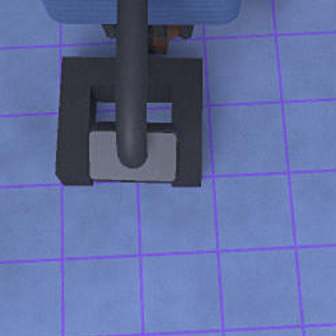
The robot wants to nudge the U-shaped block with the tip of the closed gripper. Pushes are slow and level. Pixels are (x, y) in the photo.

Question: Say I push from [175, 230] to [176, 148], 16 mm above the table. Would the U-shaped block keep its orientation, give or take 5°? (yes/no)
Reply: no
